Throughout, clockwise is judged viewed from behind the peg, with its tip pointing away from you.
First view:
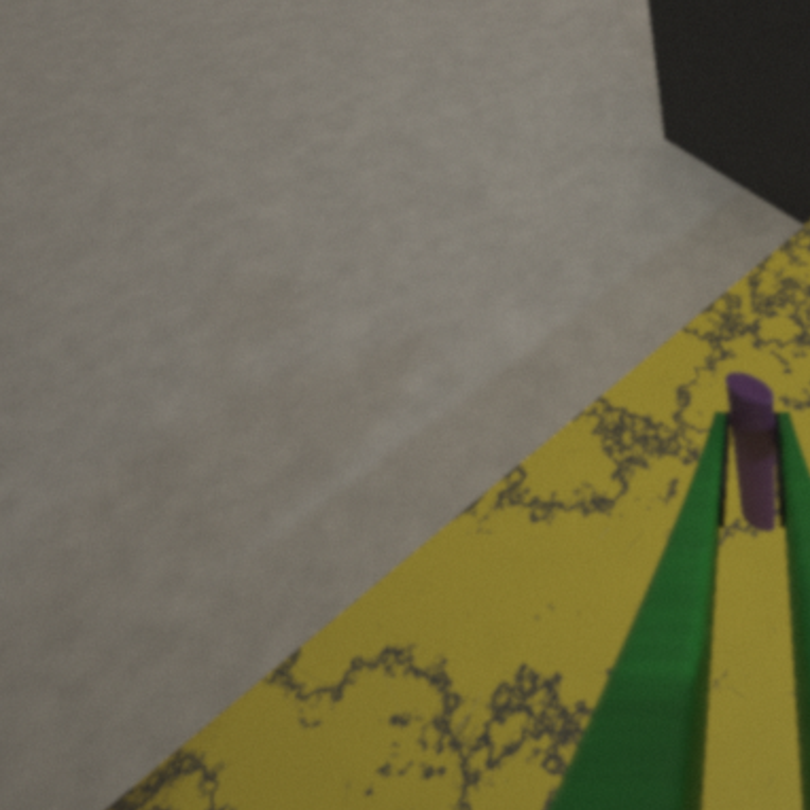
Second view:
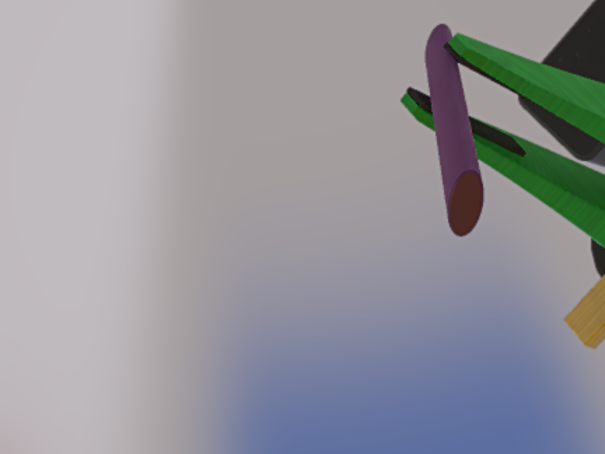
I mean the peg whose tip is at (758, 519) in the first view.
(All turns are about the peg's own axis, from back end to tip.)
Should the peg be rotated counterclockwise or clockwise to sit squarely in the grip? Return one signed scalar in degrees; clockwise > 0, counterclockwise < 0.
-31
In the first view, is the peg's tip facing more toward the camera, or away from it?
Away
